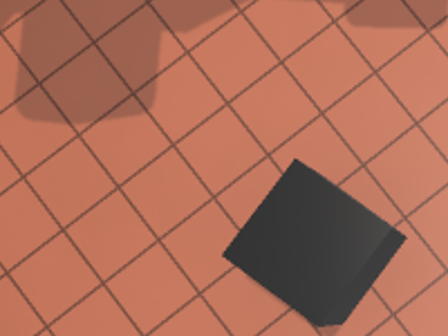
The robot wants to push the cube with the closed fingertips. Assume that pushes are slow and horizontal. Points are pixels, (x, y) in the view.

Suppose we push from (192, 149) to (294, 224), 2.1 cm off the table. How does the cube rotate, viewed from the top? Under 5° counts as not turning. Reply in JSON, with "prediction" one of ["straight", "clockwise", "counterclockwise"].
{"prediction": "straight"}
